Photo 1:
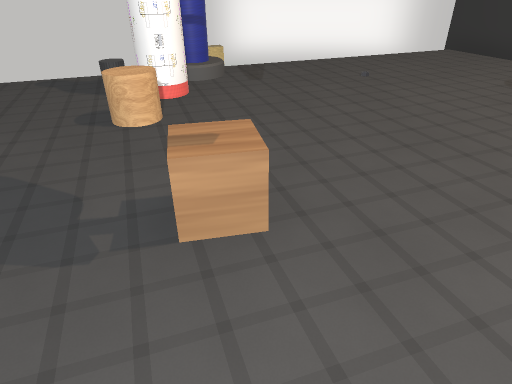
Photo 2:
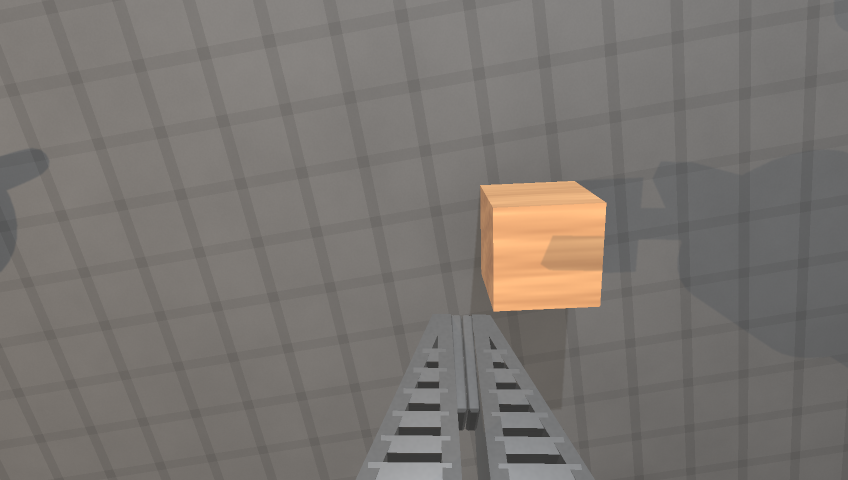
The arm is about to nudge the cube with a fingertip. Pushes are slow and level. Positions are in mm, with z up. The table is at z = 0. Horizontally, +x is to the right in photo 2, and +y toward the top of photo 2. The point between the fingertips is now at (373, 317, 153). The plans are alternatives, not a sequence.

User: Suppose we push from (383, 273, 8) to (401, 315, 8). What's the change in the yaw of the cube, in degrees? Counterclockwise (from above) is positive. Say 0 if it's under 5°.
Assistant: -38

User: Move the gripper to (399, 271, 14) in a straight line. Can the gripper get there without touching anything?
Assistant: No.

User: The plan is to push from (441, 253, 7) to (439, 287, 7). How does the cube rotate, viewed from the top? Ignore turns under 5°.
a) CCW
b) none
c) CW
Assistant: a

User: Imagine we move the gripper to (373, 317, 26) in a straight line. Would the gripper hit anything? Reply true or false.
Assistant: false

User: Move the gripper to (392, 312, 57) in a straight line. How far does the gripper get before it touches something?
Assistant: All the way

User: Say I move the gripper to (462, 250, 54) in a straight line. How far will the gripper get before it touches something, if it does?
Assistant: All the way

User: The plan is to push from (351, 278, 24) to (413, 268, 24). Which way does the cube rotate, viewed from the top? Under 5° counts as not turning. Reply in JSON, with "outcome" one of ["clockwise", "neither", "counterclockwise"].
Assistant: {"outcome": "counterclockwise"}

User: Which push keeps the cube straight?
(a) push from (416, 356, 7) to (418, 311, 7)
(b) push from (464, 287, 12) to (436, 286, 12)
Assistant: (a)
